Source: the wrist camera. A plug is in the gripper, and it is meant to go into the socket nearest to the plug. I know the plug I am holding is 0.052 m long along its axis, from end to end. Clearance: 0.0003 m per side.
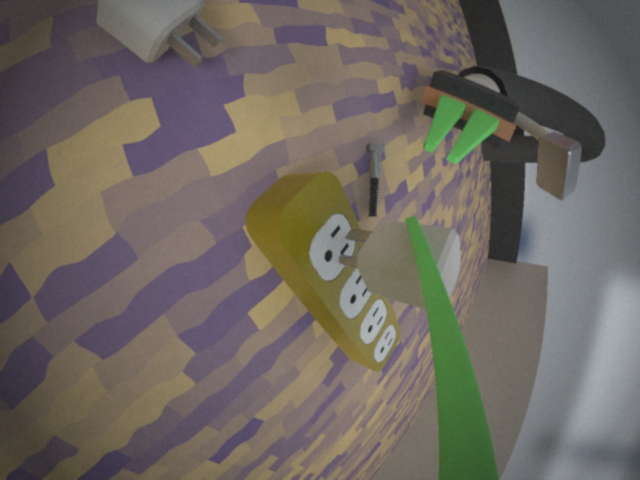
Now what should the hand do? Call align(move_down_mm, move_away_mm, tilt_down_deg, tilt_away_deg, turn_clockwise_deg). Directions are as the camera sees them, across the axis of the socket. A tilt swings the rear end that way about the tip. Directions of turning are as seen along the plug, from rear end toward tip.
align(0.0, 0.0, 0, 0, 0)
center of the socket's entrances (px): (334, 247)
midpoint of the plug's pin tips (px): (347, 250)
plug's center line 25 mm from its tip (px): (392, 259)
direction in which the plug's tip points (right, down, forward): [-0.71, -0.14, 0.68]
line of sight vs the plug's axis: 53°
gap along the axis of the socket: 7.9 mm
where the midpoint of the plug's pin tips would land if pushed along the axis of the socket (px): (334, 247)
